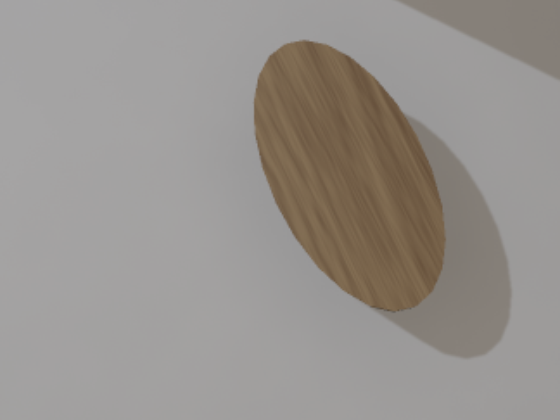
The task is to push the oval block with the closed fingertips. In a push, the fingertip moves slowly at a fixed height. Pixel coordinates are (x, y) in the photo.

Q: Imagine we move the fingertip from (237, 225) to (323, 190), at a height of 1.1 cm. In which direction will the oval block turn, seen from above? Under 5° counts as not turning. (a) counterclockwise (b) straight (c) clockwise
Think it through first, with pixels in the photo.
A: In the photo, it goes mostly right.
The center of mass is at (349, 178).
The push's line passes through the center of mass.
Pushing right, through the center of mass, slides it with almost no turn.
Answer: b
